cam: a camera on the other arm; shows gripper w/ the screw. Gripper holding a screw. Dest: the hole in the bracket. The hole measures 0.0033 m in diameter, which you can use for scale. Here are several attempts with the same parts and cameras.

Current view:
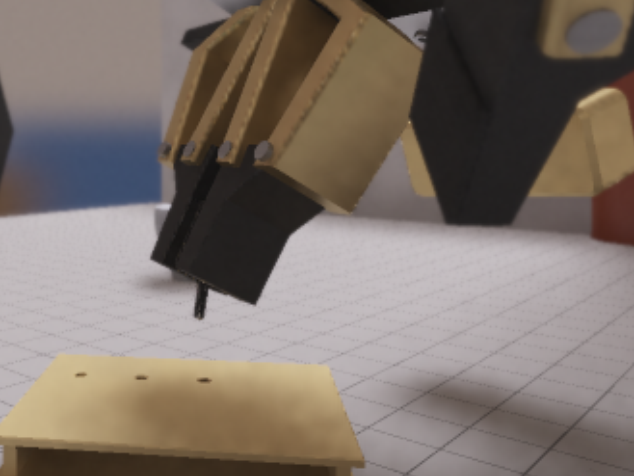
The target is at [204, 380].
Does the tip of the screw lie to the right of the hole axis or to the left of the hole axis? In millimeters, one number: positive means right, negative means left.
-1
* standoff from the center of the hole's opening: 17 mm

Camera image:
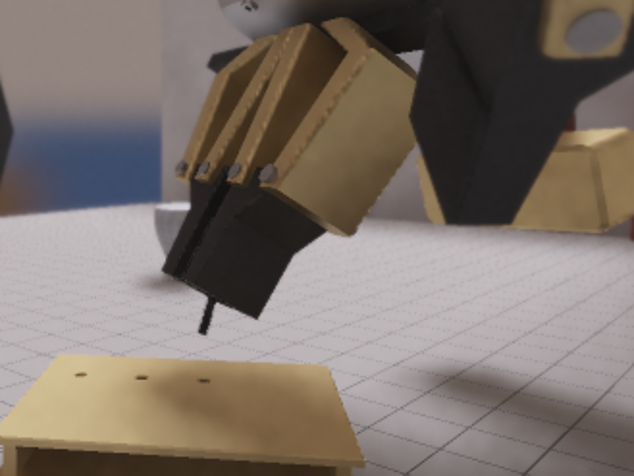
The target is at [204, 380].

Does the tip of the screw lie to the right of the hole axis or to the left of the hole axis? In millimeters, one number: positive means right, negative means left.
-1
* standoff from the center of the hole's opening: 12 mm

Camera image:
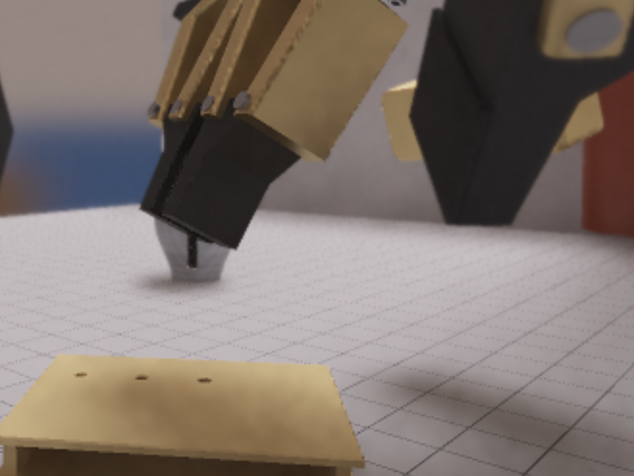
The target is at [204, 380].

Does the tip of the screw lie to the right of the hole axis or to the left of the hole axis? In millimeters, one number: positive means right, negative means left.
-3
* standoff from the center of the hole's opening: 29 mm

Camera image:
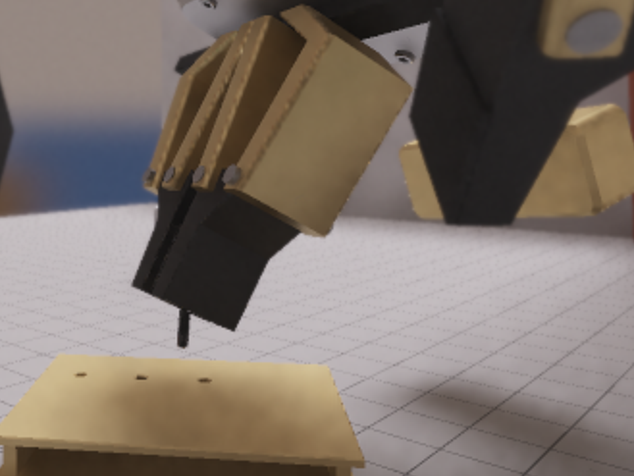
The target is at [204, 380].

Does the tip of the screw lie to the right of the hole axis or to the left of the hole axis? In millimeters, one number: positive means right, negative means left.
-6
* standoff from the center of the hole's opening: 11 mm

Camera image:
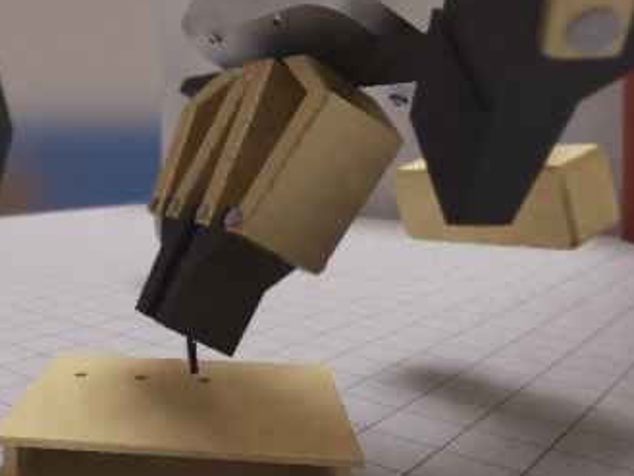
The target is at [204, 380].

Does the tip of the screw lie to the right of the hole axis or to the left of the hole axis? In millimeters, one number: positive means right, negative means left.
-2
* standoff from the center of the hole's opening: 2 mm

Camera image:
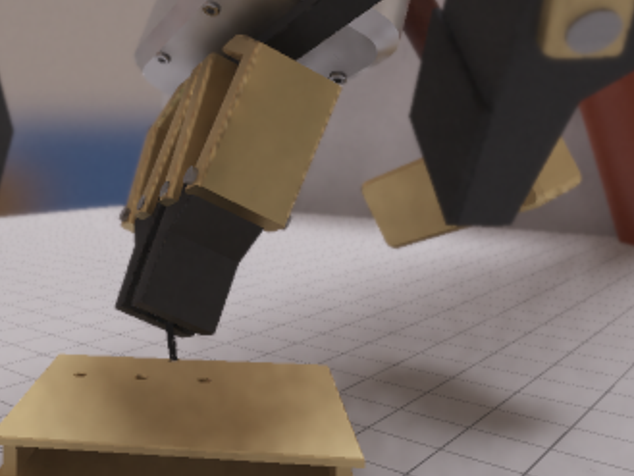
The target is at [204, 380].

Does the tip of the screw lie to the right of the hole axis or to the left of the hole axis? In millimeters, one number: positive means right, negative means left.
-8
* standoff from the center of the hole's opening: 6 mm

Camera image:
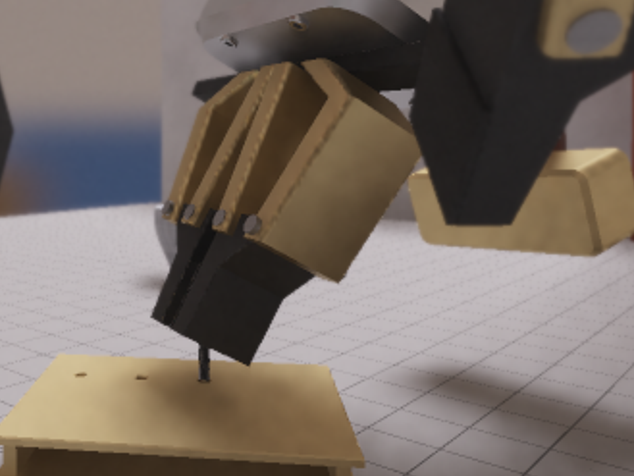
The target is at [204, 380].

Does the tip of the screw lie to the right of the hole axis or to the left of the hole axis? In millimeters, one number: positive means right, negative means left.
0
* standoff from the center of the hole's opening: 0 mm

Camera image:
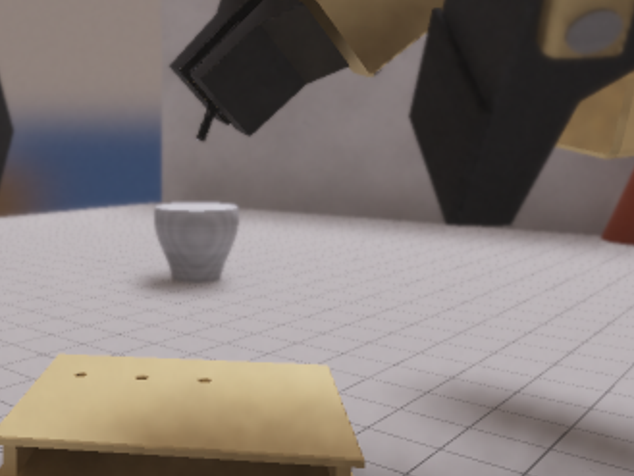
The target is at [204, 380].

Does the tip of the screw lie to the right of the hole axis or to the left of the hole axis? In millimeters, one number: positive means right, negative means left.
-1
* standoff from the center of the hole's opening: 62 mm
